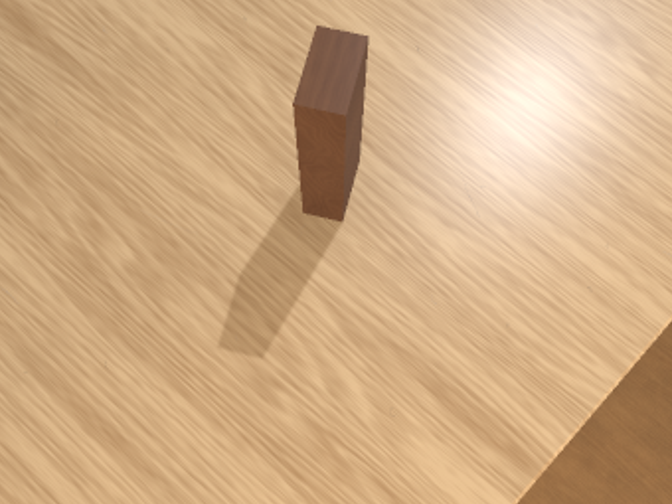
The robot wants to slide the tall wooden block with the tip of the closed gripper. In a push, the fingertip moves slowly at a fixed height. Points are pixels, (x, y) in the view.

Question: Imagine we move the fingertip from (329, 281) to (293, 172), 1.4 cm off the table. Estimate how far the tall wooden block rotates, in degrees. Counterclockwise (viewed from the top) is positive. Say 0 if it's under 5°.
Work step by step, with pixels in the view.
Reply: In the view, it goes mostly up.
The center of mass is at (331, 136). Projected to the push's height, it's at (331, 171).
The push's line passes left of the center of mass.
Pushing up, left of the center of mass, turns it clockwise.
Answer: -37
